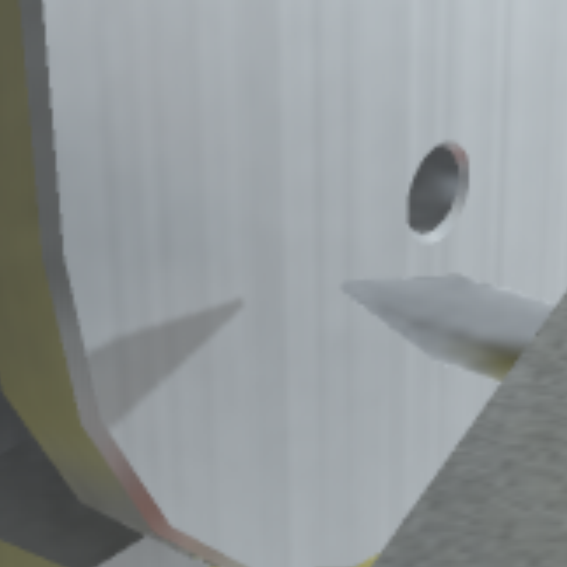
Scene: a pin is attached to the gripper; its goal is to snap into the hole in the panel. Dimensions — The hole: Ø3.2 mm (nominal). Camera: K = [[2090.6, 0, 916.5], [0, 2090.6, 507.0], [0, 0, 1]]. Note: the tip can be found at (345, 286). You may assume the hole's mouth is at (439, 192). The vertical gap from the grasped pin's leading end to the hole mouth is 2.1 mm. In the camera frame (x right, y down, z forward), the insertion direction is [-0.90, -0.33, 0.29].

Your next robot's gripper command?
Tilt the pin's rear end 2 degrees toward the bottom of the picture and 5 degrees away from the viewer, pivoting on its tip. Move the pin 4.1 mm toward the top of the picture and 7.0 mm away from the viewer. Then push it straight in.
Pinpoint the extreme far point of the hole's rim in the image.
(461, 201)
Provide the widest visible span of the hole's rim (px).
90 px
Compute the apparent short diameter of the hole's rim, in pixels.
48 px
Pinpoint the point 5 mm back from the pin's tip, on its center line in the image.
(468, 324)
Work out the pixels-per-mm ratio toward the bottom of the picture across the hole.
27.8
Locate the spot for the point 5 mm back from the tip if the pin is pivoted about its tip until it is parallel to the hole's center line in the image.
(474, 332)
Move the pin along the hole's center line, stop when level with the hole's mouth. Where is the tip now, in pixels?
(292, 267)
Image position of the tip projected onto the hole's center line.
(488, 209)
